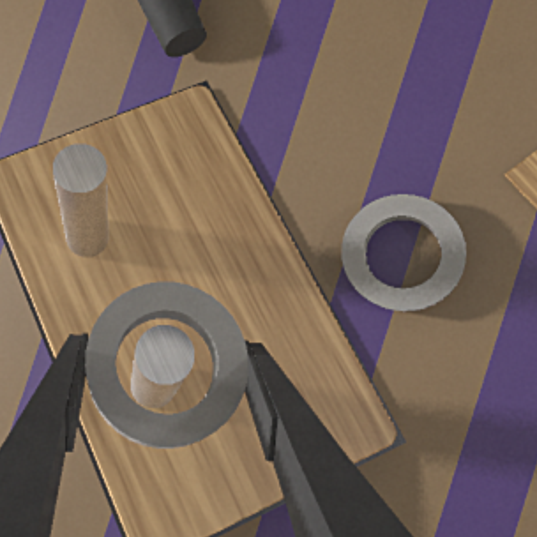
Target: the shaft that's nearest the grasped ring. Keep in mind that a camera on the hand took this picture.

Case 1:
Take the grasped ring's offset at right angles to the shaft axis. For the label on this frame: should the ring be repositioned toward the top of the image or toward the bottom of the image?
Top
